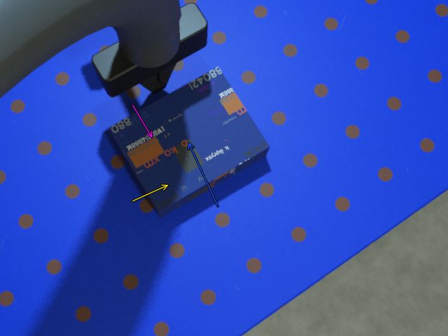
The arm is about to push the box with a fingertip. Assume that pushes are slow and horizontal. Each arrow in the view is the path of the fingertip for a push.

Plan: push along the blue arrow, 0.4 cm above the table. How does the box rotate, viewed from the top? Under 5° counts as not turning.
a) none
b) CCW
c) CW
a
